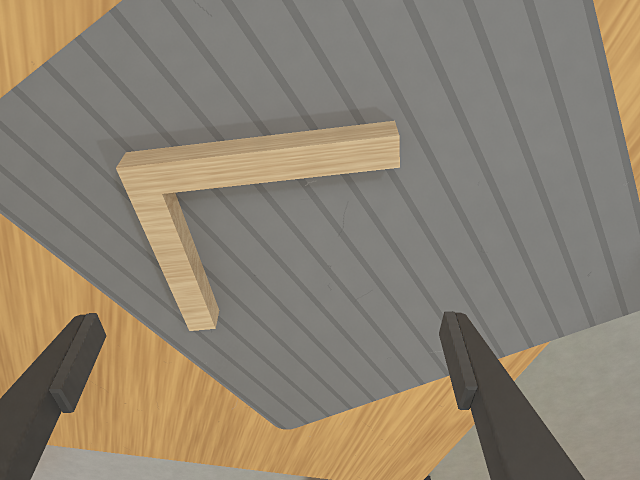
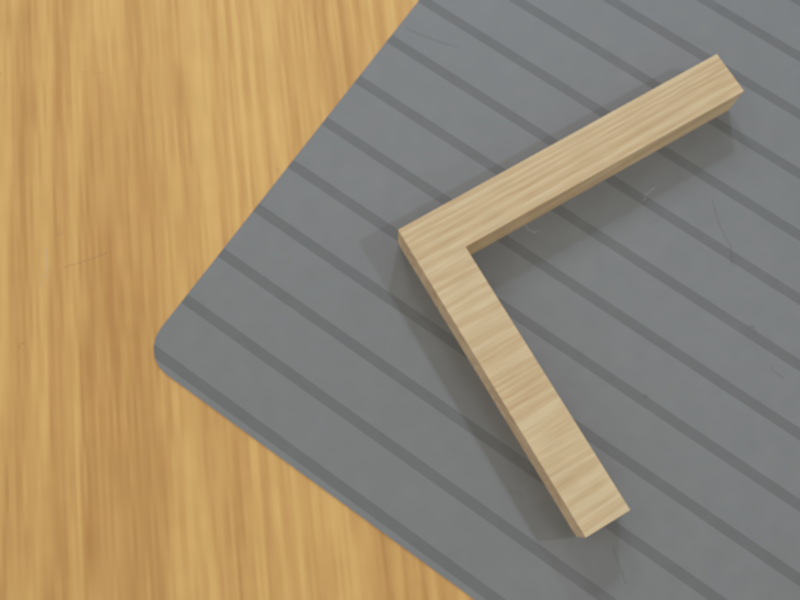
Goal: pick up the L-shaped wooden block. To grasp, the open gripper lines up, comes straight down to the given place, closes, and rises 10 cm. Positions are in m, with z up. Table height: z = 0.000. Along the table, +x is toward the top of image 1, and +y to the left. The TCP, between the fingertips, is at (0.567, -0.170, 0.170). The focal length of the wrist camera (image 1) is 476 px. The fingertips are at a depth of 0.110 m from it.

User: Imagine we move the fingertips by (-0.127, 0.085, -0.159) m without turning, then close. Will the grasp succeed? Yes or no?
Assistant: Yes

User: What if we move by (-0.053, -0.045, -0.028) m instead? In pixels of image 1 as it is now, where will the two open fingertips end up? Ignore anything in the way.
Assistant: (305, 363) and (530, 362)

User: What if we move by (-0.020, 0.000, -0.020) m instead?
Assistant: (147, 316) and (415, 314)

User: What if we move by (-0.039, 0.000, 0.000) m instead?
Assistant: (142, 415) and (419, 413)

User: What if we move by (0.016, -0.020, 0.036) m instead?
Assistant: (122, 437) and (637, 433)

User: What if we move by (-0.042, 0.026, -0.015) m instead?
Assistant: (75, 376) and (326, 374)

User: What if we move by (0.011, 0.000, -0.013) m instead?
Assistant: (107, 250) and (437, 249)

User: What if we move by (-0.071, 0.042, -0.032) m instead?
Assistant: (74, 384) and (281, 383)
